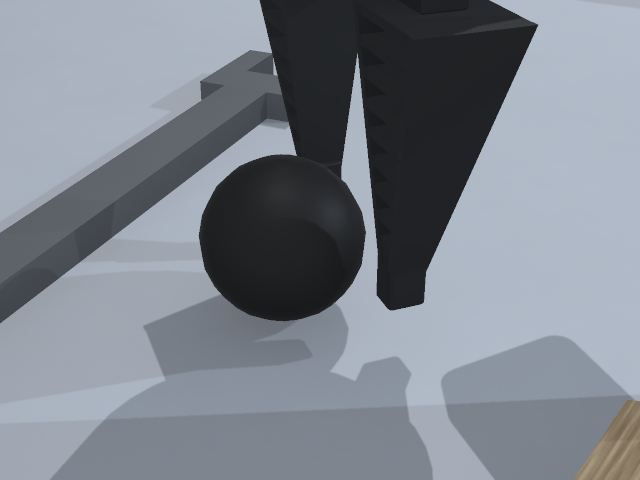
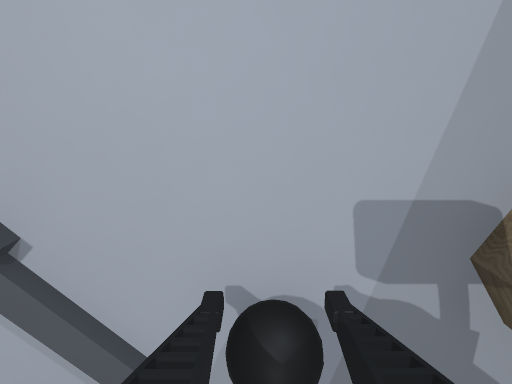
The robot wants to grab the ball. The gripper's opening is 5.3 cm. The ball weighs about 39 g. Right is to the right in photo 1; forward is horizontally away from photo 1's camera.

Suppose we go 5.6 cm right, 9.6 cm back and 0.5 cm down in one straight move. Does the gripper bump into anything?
Yes.
